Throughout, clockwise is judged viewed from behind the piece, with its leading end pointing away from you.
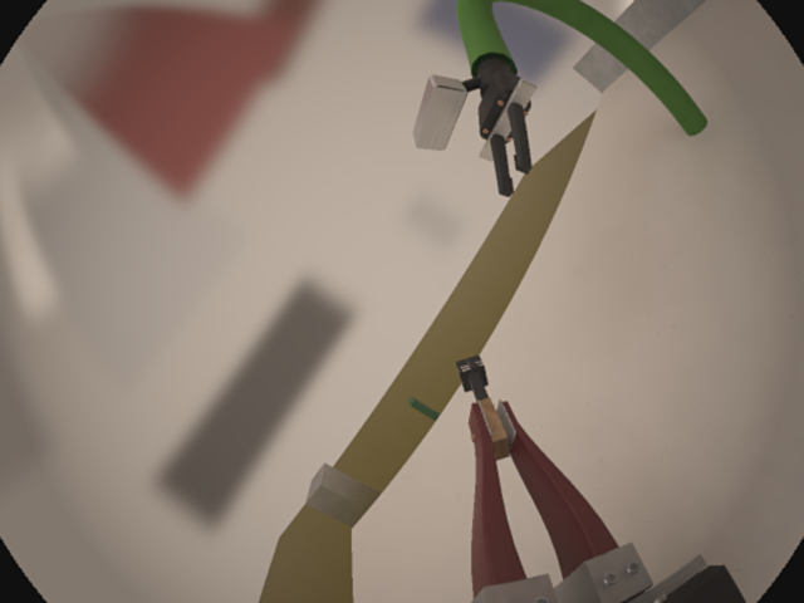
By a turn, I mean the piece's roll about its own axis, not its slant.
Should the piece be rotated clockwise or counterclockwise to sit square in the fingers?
clockwise
